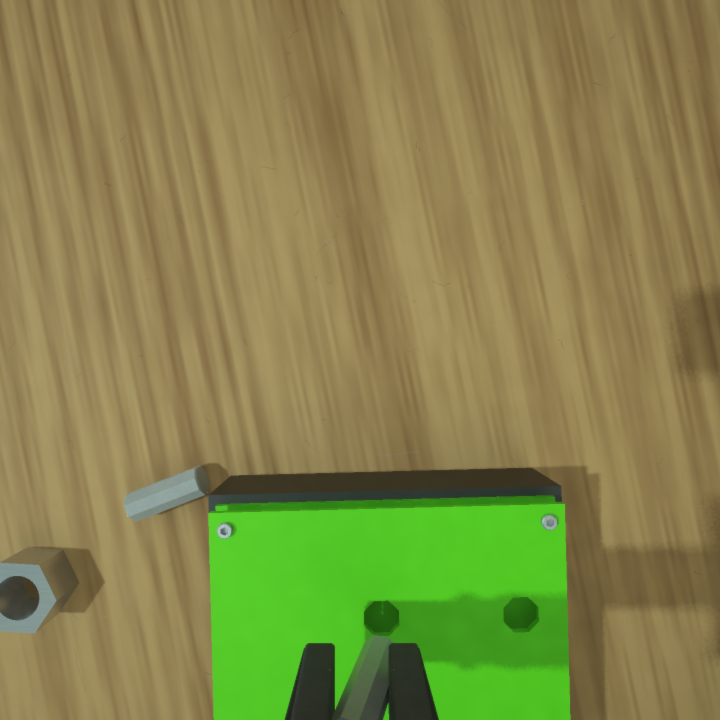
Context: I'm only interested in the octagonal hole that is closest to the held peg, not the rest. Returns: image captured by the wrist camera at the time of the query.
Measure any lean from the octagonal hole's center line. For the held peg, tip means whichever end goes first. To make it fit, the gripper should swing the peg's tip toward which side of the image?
Left
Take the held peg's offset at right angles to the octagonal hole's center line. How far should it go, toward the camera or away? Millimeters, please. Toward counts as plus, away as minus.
+5 mm
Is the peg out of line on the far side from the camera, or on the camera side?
On the far side from the camera, 5 mm.
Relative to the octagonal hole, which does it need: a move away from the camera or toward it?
toward
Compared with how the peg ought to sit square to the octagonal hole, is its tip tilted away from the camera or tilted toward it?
Toward it
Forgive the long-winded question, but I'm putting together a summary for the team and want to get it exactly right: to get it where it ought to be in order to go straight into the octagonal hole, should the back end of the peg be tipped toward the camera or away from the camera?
Toward
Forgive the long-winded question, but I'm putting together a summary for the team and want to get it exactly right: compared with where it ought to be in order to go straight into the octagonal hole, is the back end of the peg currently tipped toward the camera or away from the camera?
Away
